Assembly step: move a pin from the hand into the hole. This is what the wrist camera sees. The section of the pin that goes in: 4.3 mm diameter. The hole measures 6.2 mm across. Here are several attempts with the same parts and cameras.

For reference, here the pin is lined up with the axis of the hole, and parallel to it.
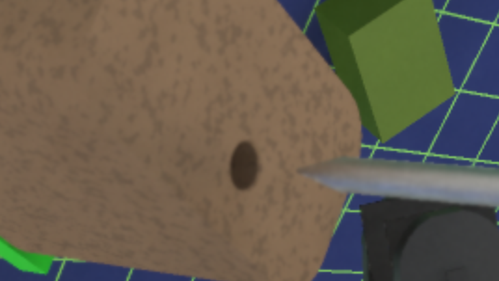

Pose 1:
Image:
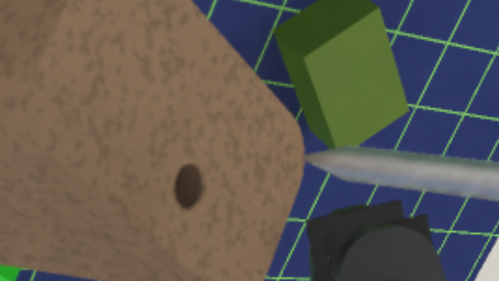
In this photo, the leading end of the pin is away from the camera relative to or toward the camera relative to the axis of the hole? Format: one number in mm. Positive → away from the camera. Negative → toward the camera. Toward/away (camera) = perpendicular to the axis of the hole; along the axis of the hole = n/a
-5

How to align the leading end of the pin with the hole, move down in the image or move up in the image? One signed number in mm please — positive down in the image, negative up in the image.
5

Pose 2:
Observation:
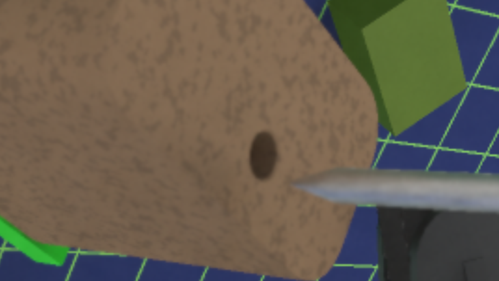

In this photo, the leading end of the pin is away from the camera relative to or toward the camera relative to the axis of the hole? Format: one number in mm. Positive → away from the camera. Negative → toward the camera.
-3

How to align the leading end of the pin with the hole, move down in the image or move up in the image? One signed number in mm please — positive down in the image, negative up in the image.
-3

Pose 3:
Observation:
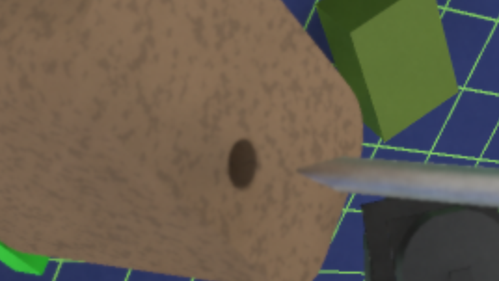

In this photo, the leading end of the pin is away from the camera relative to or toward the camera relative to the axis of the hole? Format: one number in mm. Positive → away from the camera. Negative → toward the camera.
3

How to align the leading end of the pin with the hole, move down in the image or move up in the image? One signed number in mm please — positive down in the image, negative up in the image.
0

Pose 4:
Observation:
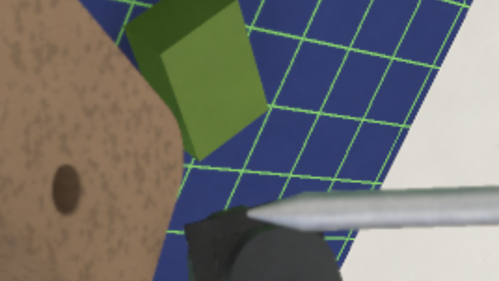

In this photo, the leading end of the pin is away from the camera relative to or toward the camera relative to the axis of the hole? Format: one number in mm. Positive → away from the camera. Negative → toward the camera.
-2

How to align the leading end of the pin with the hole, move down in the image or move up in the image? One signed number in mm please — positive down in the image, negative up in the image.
-2

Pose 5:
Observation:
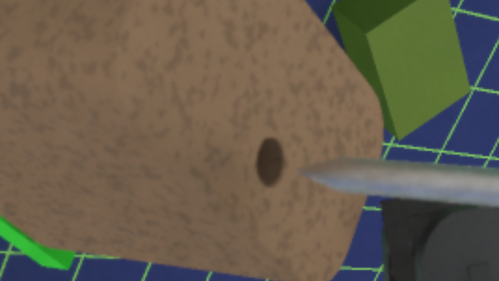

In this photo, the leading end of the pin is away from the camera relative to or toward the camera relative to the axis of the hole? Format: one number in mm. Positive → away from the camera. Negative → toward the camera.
-3

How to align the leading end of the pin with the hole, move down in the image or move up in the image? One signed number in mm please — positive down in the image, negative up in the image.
-1

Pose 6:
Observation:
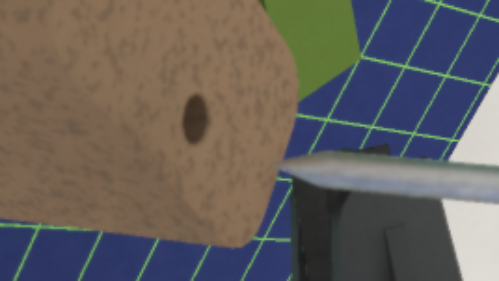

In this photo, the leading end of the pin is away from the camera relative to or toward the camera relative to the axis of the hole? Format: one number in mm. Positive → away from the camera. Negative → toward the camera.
-2

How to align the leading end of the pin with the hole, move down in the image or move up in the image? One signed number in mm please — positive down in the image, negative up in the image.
-5

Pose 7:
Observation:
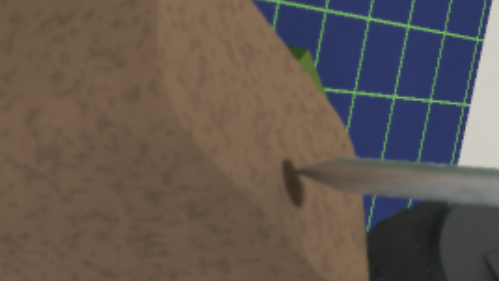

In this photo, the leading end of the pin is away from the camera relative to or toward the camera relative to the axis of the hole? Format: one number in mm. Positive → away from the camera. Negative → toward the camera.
2

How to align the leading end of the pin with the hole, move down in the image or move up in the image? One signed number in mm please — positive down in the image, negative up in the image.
1
